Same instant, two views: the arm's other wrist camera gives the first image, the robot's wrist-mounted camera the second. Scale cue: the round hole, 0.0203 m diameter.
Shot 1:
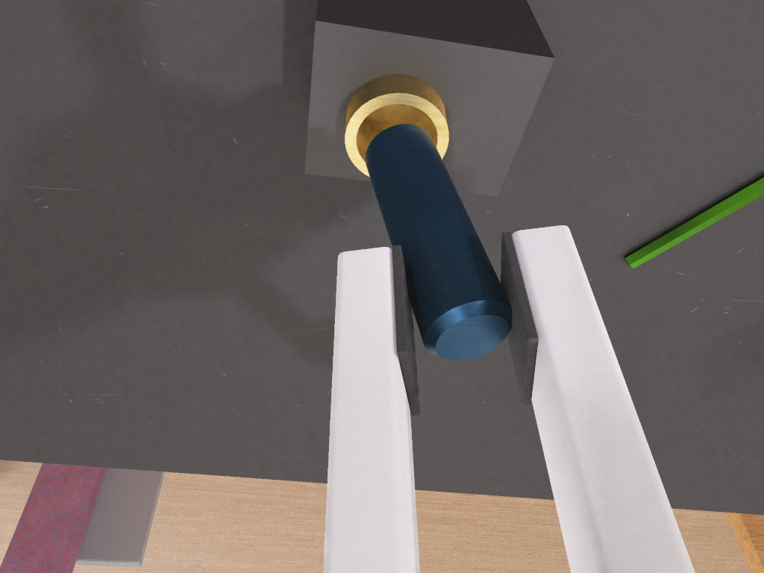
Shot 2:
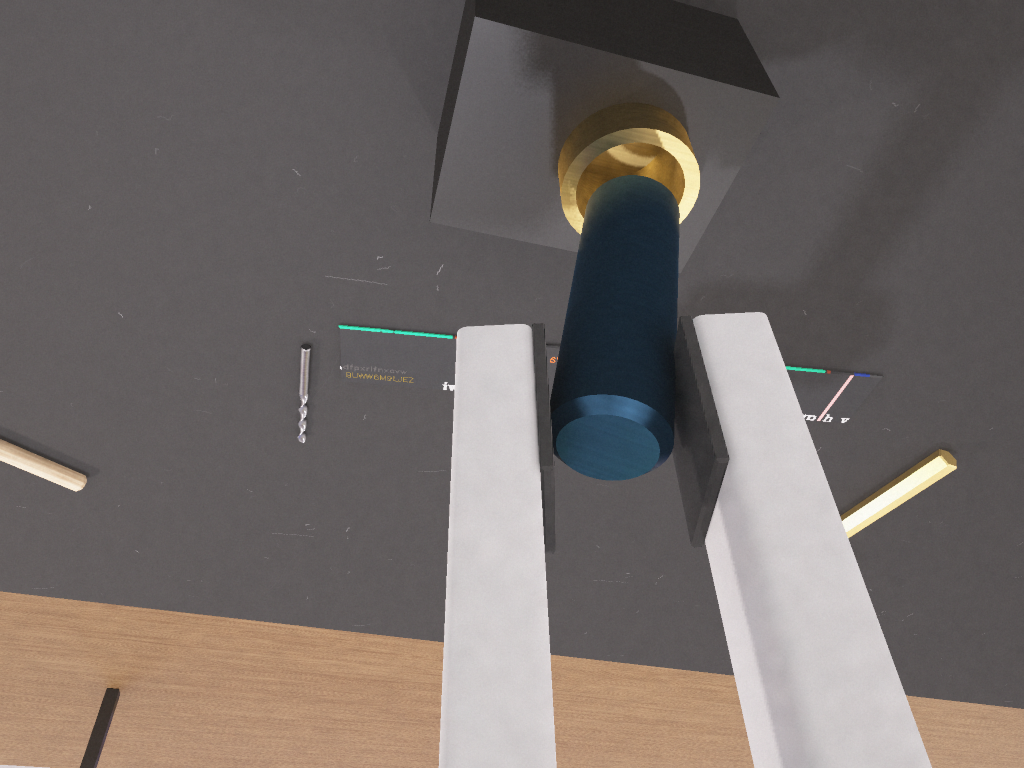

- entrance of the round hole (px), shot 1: [396, 141]
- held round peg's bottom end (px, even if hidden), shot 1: [398, 150]
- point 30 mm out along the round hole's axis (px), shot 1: [402, 222]
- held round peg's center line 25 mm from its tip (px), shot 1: [425, 220]
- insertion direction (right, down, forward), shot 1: [-0.02, -0.75, 0.66]
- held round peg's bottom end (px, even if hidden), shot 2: [632, 212]
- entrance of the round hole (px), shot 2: [630, 191]
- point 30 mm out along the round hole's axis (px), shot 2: [654, 300]
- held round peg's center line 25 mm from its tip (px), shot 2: [623, 298]
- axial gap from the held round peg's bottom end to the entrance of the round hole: 5 mm
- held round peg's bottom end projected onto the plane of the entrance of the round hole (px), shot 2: [628, 195]
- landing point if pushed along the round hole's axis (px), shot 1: [397, 138]
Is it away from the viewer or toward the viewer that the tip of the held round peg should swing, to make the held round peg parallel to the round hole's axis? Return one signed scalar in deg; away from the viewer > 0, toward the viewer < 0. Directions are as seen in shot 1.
2
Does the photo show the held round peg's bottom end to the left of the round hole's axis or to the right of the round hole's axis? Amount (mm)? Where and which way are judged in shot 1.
0 mm
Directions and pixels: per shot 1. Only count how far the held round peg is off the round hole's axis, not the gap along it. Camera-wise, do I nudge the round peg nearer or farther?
farther
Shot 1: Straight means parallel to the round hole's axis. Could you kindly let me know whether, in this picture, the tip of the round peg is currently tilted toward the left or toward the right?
The tip is tilted toward the left.
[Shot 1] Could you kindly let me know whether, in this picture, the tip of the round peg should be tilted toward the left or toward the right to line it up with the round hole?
The tip should be tilted toward the right.
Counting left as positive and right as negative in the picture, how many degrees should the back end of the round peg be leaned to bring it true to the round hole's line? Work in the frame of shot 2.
-10°
